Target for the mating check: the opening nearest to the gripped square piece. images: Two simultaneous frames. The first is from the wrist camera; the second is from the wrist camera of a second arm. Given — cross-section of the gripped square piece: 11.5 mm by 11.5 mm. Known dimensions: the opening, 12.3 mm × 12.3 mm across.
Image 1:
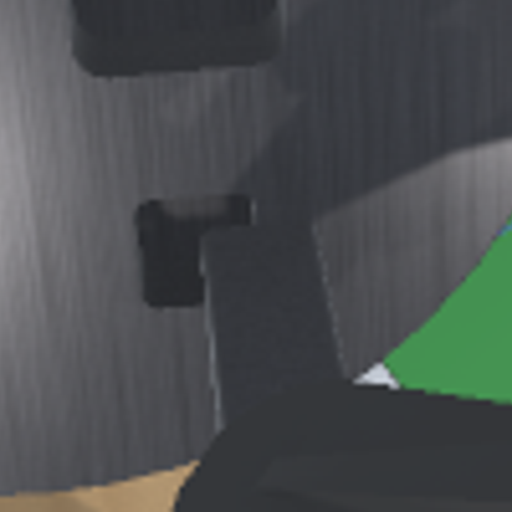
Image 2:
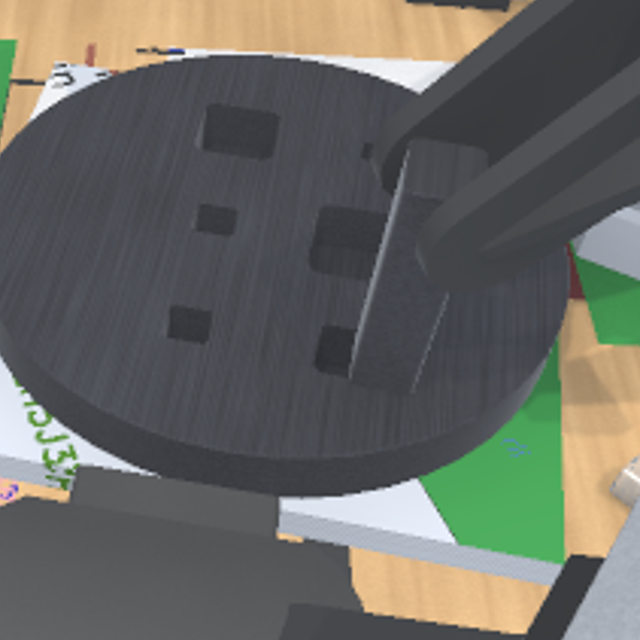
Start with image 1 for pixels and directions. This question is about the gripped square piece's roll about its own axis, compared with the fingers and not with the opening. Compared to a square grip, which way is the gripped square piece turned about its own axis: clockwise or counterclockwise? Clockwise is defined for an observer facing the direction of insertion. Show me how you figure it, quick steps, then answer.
Across its leading end, its midline runs from (203, 275) to (318, 266)
Square in the fingers, that would run from (211, 296) to (311, 245)
So it's rolled about 27° clockwise
=> clockwise
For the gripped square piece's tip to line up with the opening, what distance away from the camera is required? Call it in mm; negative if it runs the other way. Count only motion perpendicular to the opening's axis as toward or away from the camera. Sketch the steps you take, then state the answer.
Image 1: leading end at (261, 270), opening at (197, 251)
Image 2: leading end at (383, 364), opening at (350, 352)
Let g be the gap along the axis, d the offset away from image 1's camera, and s the offset to the right in image 1
s ≈ 6.0 mm
In image 1 it looks 2.4 mm out along the axis: 0.46 g + 0.89 d - 0.03 s = 2.4
In image 2 it looks -0.6 mm out along the axis: 0.7 g - 0.71 d + 0.09 s = -0.6
Solving: g = 0.9 mm, d = 2.5 mm
=> -2.5
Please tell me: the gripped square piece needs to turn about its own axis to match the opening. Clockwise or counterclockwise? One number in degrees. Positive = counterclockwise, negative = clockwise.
1
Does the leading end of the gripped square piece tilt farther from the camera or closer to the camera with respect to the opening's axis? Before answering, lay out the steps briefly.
Leading end at (261, 270)
10 mm back along its center line: (270, 331)
If it were straight, that would be at (268, 320)
The difference has a component of 11.7 px farther from the camera
At about 9.19 px/mm, that's 11.7 / 9.19 = 1.3 mm
Its tail end leans asin(1.3 / 10) = 7° that way, so its leading end points closer to the camera
=> closer
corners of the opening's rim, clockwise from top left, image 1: (131, 201), (254, 191), (262, 300), (142, 310)
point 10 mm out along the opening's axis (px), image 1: (202, 300)
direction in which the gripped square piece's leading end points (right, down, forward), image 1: [0.01, -0.48, 0.88]
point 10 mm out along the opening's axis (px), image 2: (359, 314)
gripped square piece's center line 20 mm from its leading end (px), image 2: (406, 295)
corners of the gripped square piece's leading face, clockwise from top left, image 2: (355, 333), (419, 345), (412, 397), (347, 384)
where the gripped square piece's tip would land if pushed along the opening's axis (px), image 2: (382, 367)
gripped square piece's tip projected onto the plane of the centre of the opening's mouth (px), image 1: (260, 266)
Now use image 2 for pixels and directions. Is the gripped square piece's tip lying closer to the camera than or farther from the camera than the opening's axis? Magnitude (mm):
1.6 mm closer
